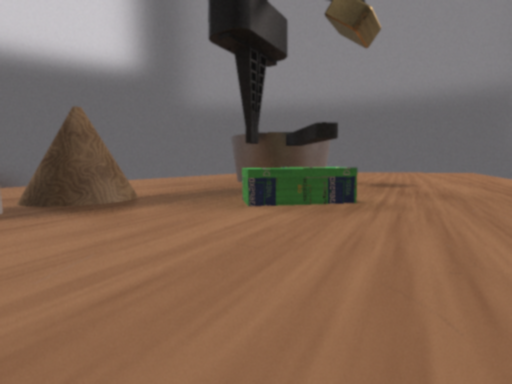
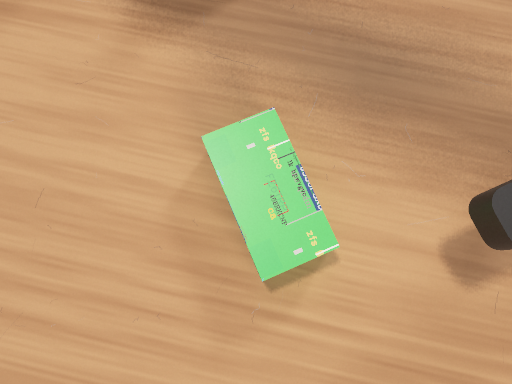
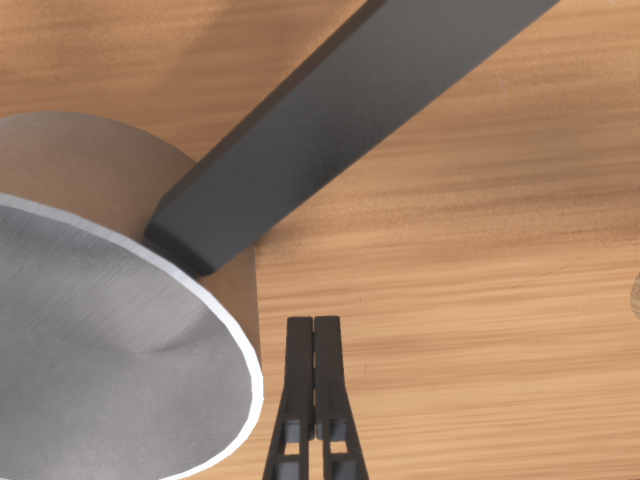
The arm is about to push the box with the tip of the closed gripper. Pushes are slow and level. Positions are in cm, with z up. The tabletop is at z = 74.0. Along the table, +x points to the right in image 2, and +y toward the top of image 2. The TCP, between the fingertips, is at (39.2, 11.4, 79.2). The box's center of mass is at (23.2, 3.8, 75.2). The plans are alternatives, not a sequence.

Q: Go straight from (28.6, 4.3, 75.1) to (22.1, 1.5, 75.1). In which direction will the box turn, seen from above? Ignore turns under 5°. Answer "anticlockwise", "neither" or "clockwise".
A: clockwise

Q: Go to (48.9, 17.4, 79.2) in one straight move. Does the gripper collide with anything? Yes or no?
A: Yes

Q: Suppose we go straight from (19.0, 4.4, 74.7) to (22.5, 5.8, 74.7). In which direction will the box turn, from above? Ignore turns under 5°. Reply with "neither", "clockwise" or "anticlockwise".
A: clockwise

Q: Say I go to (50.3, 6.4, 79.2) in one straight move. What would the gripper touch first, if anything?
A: The pan

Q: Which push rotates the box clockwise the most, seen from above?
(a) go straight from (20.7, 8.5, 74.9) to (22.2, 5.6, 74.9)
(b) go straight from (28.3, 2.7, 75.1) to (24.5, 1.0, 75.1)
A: (b)

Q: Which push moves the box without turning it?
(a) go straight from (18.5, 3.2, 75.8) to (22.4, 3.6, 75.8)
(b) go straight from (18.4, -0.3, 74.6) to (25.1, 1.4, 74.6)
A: (a)

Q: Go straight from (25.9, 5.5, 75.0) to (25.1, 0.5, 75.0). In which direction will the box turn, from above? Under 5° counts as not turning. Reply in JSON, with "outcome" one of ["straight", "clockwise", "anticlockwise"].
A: {"outcome": "clockwise"}

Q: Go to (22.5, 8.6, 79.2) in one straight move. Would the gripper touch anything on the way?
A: No

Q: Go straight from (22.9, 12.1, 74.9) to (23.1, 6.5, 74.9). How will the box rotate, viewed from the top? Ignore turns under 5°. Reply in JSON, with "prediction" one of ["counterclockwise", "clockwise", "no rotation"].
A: {"prediction": "no rotation"}

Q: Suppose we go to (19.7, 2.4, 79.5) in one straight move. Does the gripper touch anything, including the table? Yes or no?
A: No
